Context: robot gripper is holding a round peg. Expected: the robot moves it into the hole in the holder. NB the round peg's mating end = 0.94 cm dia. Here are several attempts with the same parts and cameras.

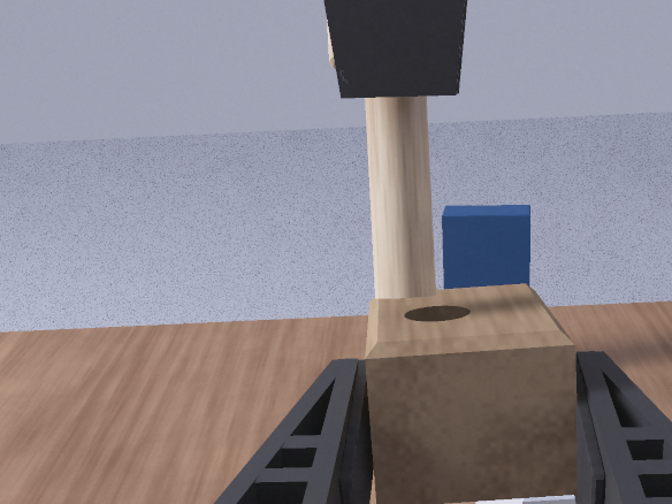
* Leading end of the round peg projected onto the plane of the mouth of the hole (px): (407, 315)

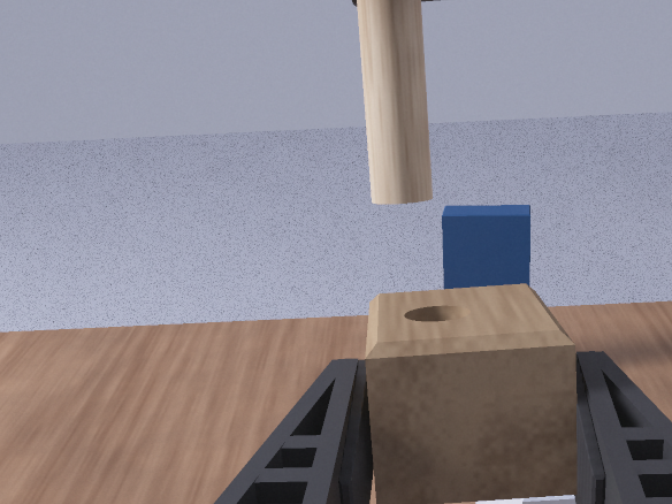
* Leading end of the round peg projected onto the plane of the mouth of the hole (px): (409, 310)
